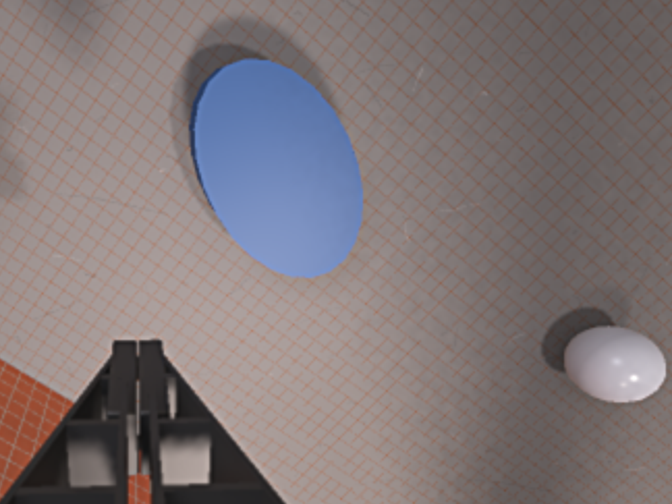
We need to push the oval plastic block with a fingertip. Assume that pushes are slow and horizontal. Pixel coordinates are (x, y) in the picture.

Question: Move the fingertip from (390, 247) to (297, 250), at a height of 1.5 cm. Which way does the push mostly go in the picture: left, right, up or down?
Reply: left

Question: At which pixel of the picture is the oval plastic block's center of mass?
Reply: (274, 172)

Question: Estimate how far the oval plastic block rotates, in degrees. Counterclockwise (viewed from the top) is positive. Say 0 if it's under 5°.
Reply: -22
